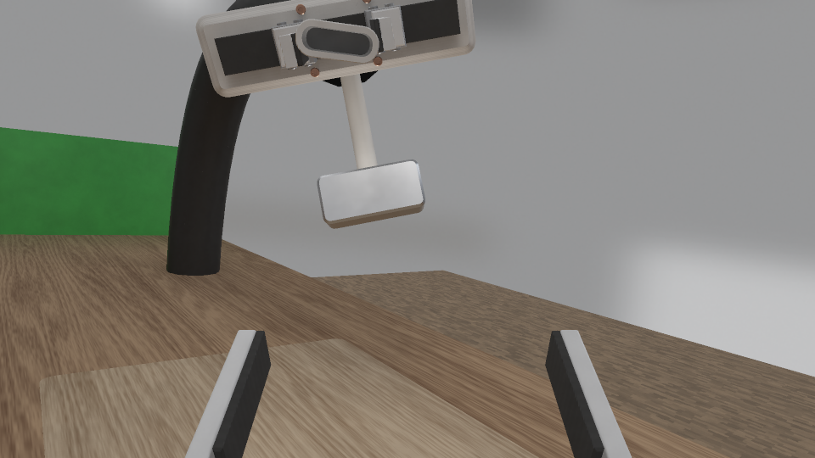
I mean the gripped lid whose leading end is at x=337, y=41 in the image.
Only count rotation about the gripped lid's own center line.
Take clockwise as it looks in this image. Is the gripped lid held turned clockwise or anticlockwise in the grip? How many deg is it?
17 degrees clockwise
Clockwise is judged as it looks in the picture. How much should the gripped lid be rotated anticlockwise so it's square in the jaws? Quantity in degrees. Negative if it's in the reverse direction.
17
